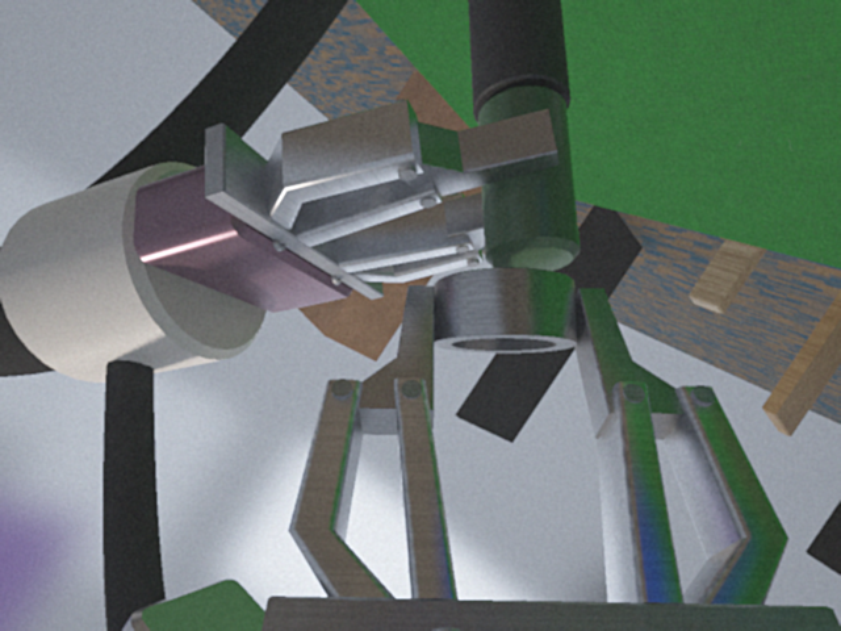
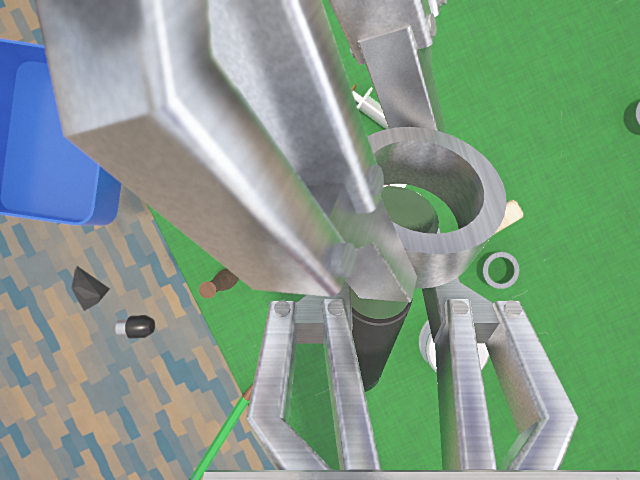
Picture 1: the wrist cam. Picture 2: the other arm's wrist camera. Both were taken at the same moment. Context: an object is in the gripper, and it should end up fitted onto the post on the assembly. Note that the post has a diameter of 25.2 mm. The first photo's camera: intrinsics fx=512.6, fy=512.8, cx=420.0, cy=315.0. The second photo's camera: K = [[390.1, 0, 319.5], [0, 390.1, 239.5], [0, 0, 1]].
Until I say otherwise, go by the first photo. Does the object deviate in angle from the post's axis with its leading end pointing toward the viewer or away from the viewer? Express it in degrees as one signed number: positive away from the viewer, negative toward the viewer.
-3
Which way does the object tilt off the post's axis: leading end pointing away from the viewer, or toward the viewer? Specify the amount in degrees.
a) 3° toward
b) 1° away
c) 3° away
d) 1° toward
a
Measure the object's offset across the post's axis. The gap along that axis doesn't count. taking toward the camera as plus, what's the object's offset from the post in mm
-1.9 mm
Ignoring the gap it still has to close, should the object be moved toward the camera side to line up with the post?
Yes
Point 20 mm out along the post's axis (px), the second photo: (409, 160)
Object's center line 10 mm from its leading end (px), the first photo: (502, 321)
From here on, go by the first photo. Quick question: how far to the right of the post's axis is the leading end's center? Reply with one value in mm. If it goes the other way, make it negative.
-8.3
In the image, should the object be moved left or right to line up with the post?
Right
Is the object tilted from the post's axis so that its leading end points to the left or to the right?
Right
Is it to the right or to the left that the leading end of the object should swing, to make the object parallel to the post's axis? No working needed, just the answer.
Left
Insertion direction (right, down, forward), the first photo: [-0.02, -0.97, 0.24]
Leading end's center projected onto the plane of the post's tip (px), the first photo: (501, 266)
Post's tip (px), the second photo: (396, 212)
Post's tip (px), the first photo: (532, 261)
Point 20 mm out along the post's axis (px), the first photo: (537, 334)
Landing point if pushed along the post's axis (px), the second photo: (402, 236)
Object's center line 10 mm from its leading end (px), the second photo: (415, 200)
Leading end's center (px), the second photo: (406, 224)
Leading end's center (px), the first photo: (502, 285)
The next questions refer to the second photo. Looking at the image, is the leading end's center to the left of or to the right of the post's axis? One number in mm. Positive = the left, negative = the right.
-3.4
